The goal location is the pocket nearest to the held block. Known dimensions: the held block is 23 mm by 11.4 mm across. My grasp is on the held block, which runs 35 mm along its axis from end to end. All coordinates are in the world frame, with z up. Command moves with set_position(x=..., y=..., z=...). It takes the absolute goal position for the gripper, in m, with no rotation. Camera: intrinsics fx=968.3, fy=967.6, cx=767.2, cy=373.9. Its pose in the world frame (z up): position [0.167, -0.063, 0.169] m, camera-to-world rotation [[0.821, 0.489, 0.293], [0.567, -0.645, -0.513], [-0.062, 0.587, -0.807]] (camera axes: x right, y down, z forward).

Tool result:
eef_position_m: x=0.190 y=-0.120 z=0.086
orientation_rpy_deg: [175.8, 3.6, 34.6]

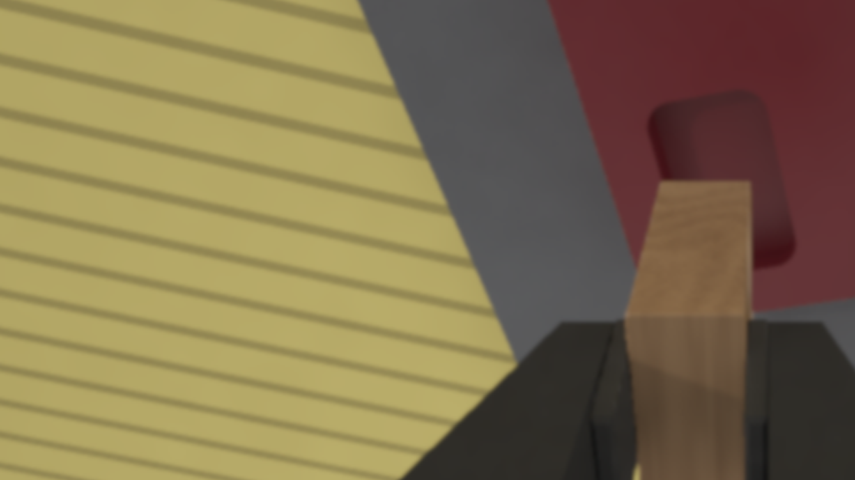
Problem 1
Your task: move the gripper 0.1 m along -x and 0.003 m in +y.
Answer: set_position(x=0.090, y=-0.117, z=0.086)

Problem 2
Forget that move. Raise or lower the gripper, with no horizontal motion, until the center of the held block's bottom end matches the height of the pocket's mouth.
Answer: set_position(x=0.190, y=-0.120, z=0.057)
